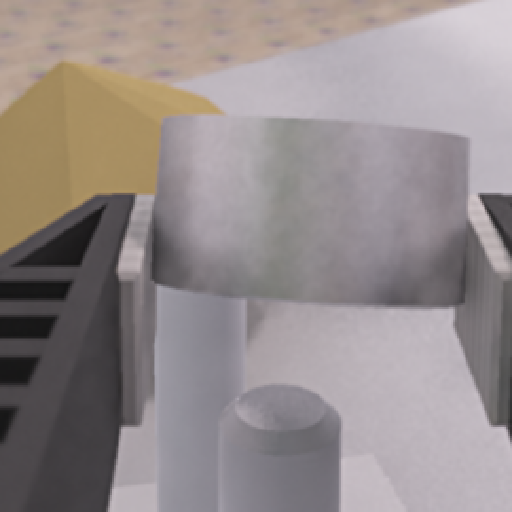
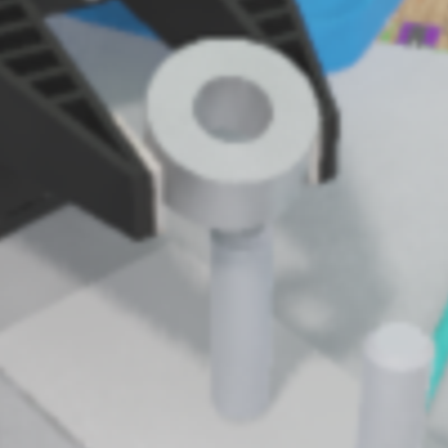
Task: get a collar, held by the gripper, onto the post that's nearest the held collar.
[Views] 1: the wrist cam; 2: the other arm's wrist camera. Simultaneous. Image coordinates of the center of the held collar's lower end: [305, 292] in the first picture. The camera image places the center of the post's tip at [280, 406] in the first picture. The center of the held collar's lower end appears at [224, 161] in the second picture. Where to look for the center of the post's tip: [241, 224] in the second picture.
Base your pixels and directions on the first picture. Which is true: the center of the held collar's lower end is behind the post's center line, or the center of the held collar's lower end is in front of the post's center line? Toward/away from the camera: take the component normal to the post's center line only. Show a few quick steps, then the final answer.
The first picture: lower end at [305, 292], post at [280, 406]
The second picture: lower end at [224, 161], post at [241, 224]
Let g be the gap along the axis, d the offset away from the first picture's camera, and s the offset to the right in the first picture
s ≈ 2.4 mm
In the first picture it looks 10.4 mm out along the axis: 0.87 g + 0.49 d - 0.01 s = 10.4
In the second picture it looks 11.5 mm out along the axis: 0.79 g - 0.55 d - 0.27 s = 11.5
Solving: g = 13.5 mm, d = -2.7 mm
=> in front
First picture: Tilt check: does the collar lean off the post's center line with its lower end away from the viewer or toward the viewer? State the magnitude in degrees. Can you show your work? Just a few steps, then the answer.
If it were straight, the collar would be seen about 66° from end-on
It's seen about 86° from end-on
Its top leans 86 - 66 = 20° away from the viewer, so its lower end points toward the viewer
=> 20° toward
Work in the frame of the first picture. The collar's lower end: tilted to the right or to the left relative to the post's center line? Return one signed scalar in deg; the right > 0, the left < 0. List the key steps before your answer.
Lower end at [305, 292]
10 mm back along its center line: [312, 186]
If it were straight, that would be at [306, 192]
The difference has a component of 5.9 px to the right
At about 10.47 px/mm, that's 5.9 / 10.47 = 0.6 mm
Its top leans asin(0.6 / 10) = 3° that way, so its lower end points to the left
=> -3
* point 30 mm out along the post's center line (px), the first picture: [282, 117]
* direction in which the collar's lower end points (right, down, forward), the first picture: [-0.07, 0.98, -0.16]
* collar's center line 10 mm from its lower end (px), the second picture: [229, 128]
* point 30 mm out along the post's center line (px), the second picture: [242, 87]
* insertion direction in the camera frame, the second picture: [-0.02, 0.67, 0.75]
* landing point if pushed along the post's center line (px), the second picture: [224, 220]
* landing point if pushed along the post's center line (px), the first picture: [304, 421]
